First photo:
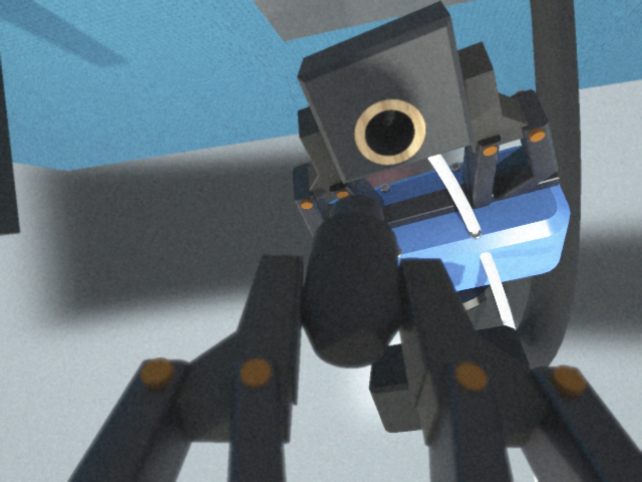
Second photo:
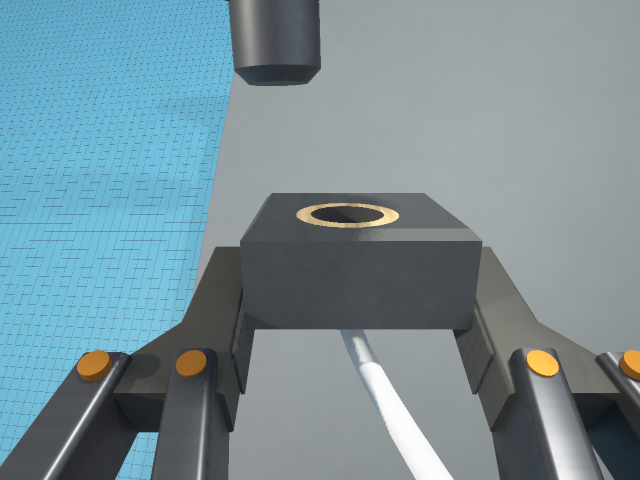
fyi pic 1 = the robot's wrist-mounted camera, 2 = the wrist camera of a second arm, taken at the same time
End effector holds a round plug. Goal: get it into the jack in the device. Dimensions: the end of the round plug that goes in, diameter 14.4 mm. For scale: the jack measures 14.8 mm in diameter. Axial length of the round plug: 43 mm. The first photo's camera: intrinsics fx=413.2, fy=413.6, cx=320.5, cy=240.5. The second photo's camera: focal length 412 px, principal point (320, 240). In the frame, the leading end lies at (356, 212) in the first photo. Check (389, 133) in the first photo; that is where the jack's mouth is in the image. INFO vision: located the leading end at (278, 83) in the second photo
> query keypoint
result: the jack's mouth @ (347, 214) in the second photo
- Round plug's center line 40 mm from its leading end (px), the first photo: (348, 333)
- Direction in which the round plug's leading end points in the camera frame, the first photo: [0.11, -0.65, 0.76]
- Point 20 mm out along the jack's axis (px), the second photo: (349, 110)
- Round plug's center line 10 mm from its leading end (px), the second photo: (274, 17)
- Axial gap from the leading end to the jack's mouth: 24 mm
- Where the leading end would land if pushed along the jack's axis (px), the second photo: (282, 223)
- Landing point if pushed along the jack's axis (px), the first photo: (357, 166)
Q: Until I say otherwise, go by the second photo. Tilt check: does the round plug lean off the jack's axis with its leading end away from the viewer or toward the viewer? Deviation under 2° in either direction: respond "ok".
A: ok
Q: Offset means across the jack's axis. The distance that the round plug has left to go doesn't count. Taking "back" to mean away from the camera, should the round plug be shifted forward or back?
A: back
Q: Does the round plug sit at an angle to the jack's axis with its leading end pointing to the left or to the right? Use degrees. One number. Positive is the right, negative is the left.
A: 2
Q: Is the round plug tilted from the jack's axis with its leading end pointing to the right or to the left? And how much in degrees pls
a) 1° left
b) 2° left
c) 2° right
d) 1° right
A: c
